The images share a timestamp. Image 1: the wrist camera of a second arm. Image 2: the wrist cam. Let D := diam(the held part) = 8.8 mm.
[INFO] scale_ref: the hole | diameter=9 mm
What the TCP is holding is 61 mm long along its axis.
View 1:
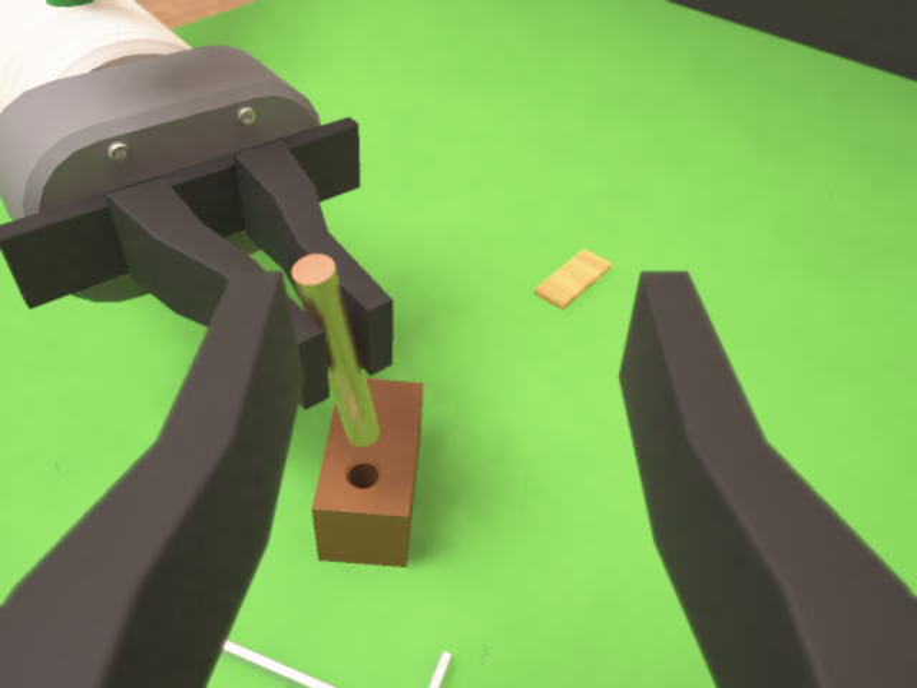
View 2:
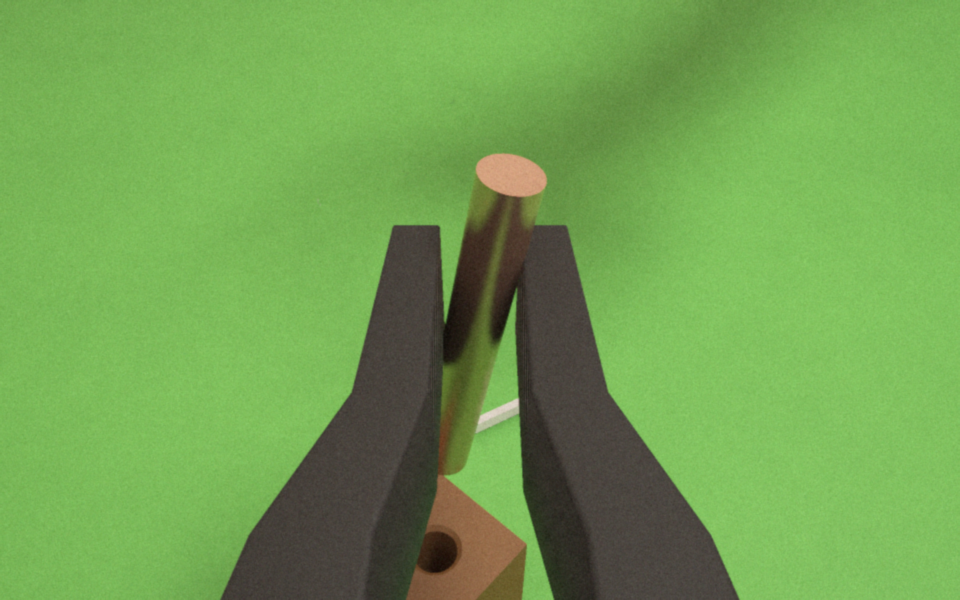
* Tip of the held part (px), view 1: (363, 432)
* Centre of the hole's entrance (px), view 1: (363, 473)
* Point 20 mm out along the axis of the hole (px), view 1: (362, 431)
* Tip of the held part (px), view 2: (444, 454)
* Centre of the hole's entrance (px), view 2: (435, 549)
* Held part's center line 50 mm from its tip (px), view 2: (494, 244)
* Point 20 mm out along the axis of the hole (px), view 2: (430, 496)
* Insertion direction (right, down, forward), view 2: [0.00, 0.72, 0.69]
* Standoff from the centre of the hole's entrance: 26.3 mm
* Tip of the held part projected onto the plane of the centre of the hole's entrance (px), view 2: (448, 528)
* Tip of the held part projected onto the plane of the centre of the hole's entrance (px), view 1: (365, 488)

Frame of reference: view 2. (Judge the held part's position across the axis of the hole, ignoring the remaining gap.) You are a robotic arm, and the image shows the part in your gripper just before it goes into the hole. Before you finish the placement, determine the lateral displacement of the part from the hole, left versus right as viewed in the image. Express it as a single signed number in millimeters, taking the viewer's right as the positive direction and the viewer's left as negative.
+3.0 mm

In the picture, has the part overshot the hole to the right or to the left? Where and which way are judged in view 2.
It has overshot to the right.

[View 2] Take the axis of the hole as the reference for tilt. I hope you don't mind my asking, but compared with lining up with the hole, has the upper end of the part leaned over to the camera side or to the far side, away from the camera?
Camera side

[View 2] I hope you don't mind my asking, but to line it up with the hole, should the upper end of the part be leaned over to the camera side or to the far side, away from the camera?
Far side

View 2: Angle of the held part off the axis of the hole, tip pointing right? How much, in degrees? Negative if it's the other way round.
-10

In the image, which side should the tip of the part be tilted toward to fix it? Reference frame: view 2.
Right

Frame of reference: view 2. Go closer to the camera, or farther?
Closer.

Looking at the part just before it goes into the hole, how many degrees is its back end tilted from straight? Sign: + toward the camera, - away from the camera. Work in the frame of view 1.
+5°
